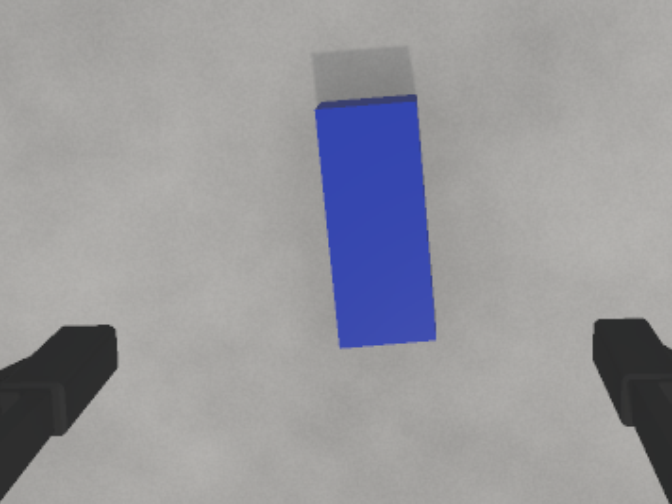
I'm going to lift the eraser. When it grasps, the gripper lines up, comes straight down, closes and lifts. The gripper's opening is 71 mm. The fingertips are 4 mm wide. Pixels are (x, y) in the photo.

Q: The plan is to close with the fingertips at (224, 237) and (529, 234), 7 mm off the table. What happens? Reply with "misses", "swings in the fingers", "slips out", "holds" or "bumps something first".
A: holds
